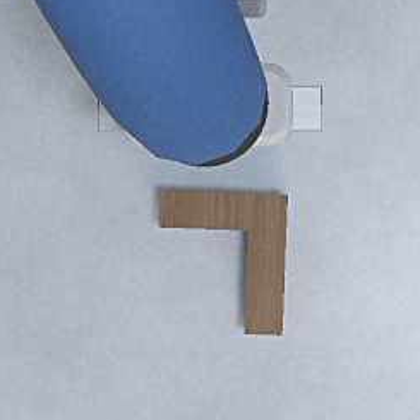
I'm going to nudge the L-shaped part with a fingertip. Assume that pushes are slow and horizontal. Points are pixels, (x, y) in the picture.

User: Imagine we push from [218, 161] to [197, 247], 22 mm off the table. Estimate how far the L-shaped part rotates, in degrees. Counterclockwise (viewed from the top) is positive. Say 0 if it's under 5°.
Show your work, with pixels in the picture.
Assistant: In the picture, it goes mostly down.
The center of mass is at [242, 242].
The push's line passes left of the center of mass.
Pushing down, left of the center of mass, turns it counterclockwise.
Answer: 29
